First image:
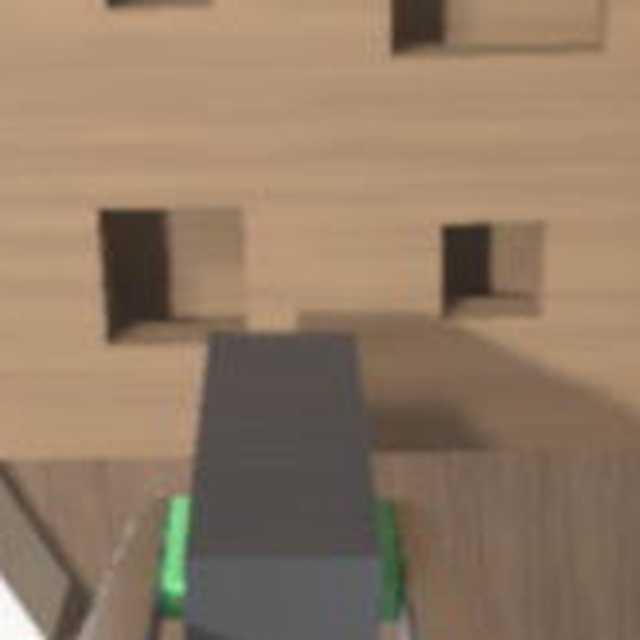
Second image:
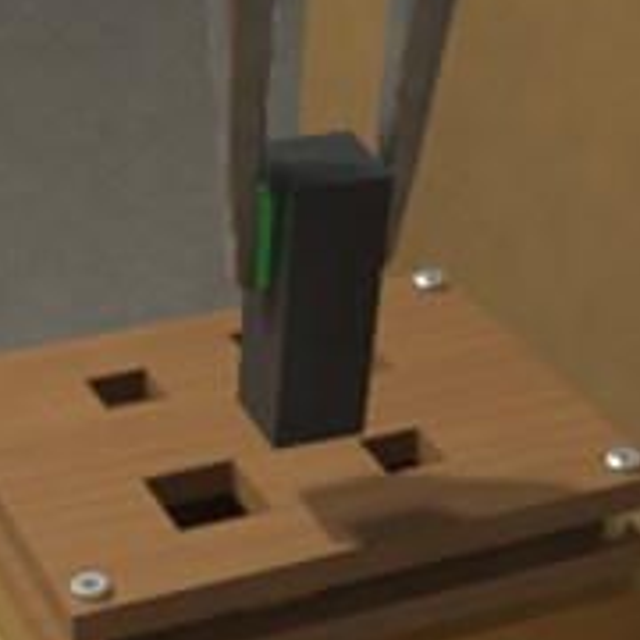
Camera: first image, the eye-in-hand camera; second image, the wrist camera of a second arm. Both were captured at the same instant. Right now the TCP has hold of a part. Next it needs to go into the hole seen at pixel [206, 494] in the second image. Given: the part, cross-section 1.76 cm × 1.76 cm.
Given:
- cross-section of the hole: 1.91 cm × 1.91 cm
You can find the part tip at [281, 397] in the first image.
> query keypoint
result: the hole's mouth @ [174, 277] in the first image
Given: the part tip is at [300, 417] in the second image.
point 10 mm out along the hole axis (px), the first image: [166, 305]
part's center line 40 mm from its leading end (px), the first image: [281, 589]
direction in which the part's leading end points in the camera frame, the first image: [0.00, -0.36, 0.93]
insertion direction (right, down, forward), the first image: [0.02, -0.34, 0.94]
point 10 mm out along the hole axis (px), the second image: [207, 448]
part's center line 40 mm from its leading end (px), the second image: [318, 207]
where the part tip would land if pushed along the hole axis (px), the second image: [295, 503]
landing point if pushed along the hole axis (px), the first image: [284, 338]

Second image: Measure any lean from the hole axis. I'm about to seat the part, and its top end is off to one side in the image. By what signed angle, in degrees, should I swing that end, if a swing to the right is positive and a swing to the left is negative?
-2°

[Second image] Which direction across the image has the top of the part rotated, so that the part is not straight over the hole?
Right

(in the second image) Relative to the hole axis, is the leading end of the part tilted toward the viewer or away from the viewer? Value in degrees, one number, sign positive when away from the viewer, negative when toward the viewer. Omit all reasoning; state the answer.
+1

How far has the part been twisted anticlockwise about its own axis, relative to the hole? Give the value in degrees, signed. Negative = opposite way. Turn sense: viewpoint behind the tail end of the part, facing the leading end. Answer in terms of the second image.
-2

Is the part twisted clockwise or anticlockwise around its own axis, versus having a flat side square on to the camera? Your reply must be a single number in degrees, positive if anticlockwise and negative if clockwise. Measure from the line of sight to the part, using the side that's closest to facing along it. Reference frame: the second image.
+26

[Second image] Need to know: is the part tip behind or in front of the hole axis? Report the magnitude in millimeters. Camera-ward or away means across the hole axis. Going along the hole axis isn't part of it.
in front, 2.0 mm

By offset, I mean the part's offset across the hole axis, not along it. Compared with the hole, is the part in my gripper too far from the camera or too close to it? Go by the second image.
It's too close to the camera.
